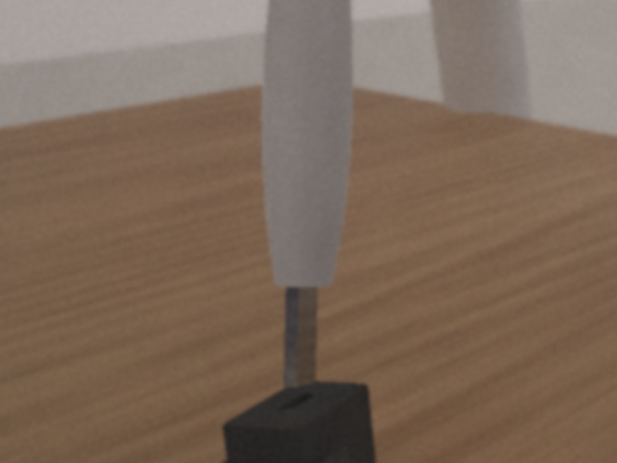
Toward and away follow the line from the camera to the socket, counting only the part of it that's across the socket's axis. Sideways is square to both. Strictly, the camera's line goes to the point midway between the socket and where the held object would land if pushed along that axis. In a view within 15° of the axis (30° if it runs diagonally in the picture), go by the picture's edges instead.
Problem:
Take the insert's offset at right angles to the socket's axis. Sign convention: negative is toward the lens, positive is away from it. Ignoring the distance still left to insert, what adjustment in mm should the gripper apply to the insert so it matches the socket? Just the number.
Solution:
2.4
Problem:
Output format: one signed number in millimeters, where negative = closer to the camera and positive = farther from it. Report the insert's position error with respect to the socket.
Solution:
-2.4
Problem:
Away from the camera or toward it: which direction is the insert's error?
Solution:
Toward the camera.
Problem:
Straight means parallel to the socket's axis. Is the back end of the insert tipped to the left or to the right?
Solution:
right
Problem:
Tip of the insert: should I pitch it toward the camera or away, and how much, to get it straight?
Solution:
Away, 10°
